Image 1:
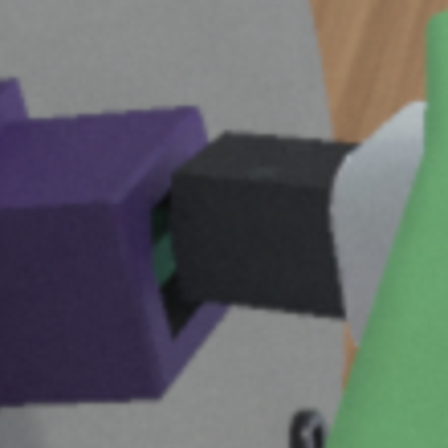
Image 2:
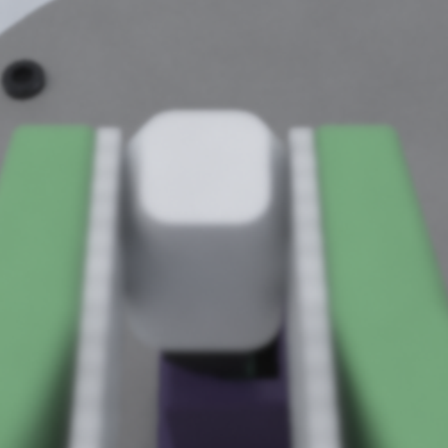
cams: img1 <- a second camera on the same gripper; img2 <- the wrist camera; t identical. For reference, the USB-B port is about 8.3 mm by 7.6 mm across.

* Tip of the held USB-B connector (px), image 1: [205, 209]
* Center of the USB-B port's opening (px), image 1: [185, 248]
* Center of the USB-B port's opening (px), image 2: [235, 338]
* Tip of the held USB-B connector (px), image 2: [205, 330]
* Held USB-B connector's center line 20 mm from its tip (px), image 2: [205, 245]
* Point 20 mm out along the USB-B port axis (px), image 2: [218, 214]
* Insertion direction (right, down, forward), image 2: [0.08, 0.63, 0.77]
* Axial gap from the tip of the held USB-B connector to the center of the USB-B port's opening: 2.1 mm
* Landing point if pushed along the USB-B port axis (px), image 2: [207, 342]
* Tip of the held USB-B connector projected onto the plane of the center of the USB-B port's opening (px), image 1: [172, 211]
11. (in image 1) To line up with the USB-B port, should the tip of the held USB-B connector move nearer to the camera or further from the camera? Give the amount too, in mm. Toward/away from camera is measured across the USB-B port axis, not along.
Further, 1.4 mm
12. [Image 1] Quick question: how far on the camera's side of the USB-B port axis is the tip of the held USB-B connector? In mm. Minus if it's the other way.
1.4
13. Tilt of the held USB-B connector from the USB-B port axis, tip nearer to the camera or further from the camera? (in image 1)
Further
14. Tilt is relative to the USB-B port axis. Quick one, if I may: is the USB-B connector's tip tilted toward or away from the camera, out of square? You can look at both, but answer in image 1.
Away
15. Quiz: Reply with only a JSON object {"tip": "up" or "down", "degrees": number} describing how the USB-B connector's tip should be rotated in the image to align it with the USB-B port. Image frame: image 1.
{"tip": "down", "degrees": 8.4}
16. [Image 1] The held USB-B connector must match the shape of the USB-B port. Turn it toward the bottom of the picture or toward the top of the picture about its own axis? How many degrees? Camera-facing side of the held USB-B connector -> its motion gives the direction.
0.0°
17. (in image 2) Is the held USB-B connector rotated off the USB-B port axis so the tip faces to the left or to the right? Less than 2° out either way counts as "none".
Left
